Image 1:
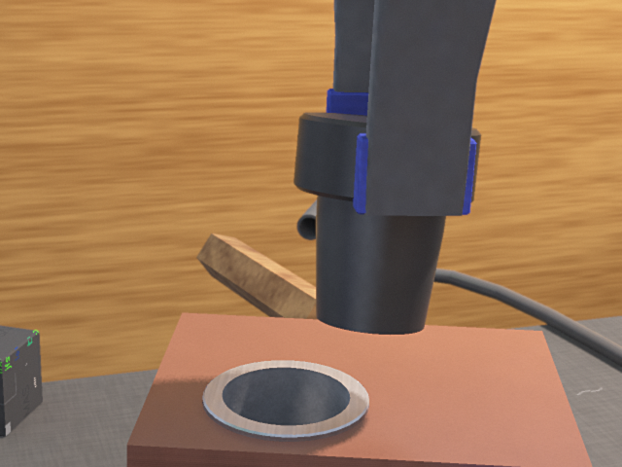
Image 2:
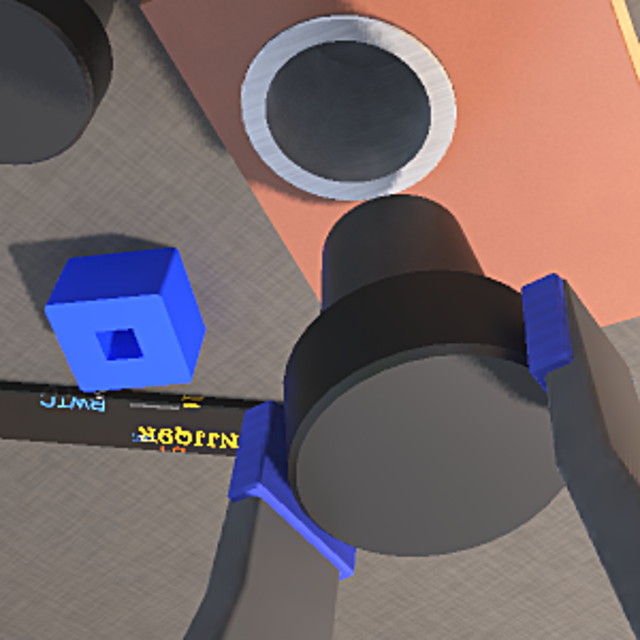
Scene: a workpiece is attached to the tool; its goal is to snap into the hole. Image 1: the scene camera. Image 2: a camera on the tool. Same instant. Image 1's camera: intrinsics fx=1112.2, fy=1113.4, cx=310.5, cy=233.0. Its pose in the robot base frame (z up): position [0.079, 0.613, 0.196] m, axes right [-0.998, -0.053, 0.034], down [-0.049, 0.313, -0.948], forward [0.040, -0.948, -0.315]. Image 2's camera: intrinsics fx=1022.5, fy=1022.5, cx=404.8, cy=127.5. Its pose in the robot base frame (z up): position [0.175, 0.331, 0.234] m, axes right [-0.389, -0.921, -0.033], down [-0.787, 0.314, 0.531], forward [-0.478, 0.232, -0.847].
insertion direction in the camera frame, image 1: [-0.03, 0.95, 0.32]
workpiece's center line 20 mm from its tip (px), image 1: [378, 233]
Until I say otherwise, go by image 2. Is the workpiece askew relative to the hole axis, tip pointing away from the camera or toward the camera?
away
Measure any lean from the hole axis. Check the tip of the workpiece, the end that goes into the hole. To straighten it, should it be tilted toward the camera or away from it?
Toward the camera
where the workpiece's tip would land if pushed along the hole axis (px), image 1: [366, 395]
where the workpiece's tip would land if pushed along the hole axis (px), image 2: [398, 190]
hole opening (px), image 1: [286, 394]
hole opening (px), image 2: [348, 114]
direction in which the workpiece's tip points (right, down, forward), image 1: [-0.09, 0.98, 0.15]
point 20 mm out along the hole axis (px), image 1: [288, 314]
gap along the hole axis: 18.7 mm
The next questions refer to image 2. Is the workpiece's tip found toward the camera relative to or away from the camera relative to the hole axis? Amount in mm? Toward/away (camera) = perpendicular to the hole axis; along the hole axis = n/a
away, 15.2 mm
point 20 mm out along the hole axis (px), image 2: [338, 179]
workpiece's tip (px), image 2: [394, 254]
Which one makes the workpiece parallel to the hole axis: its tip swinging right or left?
right
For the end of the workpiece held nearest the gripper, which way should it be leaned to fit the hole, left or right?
left
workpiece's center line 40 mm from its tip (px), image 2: [433, 432]
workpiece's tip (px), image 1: [370, 320]
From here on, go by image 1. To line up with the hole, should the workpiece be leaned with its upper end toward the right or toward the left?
Its upper end should be leaned toward the left.
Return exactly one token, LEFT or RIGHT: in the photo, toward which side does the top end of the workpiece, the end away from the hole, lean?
RIGHT
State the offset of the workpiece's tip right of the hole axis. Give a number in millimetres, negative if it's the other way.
+18.4
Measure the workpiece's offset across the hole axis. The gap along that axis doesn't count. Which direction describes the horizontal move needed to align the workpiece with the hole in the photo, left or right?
Left
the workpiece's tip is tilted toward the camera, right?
yes
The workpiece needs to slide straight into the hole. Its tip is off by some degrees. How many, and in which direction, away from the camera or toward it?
10 degrees, toward the camera.
